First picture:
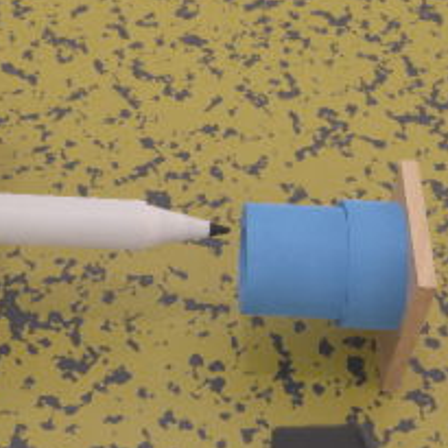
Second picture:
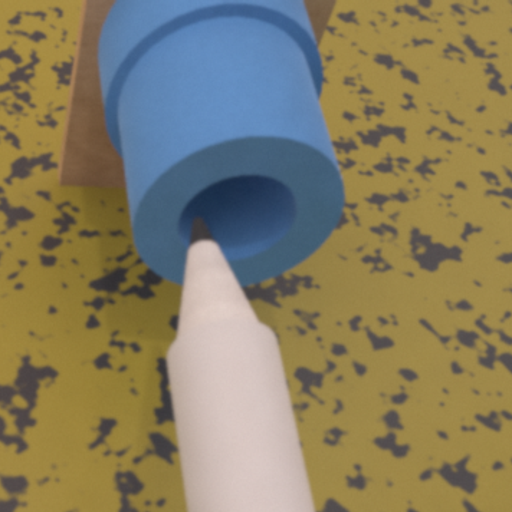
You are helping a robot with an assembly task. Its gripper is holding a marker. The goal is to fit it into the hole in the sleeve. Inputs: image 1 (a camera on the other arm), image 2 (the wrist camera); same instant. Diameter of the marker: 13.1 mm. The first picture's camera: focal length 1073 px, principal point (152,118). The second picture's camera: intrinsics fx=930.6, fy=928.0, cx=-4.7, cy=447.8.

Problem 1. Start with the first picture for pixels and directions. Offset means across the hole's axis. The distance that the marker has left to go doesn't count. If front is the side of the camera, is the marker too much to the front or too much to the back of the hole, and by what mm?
Too much to the back, 2 mm.

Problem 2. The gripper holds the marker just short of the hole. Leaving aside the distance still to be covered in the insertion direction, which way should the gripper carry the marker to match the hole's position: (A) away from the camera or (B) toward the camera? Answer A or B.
B

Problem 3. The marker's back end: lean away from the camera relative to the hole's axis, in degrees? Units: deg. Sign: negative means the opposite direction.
0.0

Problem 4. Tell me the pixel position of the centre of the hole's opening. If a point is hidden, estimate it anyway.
(242,257)

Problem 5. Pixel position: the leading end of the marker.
(230,230)

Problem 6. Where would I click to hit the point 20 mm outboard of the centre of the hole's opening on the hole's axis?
(165,253)

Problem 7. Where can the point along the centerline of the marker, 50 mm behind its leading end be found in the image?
(39,220)

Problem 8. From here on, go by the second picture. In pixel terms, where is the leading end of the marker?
(197,220)

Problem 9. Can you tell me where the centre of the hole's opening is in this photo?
(236,219)

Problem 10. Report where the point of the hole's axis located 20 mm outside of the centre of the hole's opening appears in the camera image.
(260,332)

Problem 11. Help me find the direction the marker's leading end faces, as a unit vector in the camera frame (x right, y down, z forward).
[-0.01, -0.85, 0.53]

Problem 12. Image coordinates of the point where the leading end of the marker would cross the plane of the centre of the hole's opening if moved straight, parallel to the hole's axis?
(194,203)

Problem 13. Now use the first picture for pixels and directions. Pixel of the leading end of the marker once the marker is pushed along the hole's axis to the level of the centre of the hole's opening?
(243,231)

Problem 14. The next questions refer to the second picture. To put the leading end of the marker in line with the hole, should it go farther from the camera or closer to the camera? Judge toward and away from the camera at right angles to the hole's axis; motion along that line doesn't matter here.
Farther
